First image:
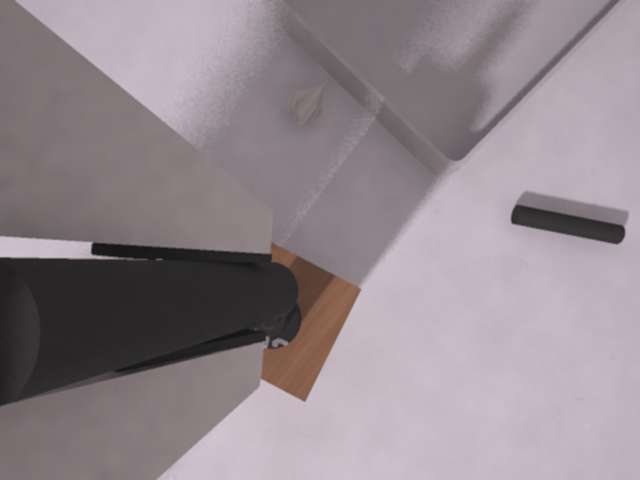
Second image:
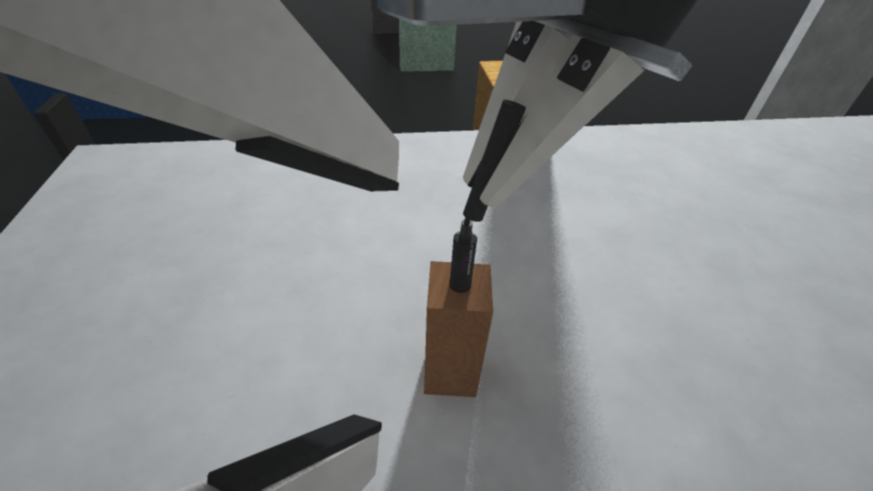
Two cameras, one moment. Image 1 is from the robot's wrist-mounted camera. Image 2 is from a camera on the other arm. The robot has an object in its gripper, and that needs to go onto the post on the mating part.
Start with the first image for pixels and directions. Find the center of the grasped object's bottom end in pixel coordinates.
(271, 290)
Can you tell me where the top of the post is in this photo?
(267, 322)
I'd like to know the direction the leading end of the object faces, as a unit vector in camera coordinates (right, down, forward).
[0.26, 0.05, 0.96]
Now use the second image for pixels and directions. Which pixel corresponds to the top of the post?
(468, 212)
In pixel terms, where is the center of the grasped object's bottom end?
(472, 216)
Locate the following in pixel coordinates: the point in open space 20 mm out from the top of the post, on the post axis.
(471, 179)
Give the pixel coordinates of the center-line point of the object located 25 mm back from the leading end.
(489, 171)
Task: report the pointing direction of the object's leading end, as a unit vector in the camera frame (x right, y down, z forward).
[-0.28, 0.82, 0.50]
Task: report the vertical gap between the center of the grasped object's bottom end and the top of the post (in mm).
1.8
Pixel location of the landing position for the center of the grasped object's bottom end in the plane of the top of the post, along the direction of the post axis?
(472, 219)
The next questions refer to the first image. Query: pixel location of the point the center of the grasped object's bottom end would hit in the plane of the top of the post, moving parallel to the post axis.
(272, 290)
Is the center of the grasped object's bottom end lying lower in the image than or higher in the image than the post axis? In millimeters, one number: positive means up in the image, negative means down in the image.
6.0
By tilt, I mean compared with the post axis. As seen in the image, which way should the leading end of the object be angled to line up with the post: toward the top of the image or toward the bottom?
bottom
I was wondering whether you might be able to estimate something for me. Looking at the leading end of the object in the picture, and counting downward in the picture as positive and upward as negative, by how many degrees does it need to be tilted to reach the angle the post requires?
+5°
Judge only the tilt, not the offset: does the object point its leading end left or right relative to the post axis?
right
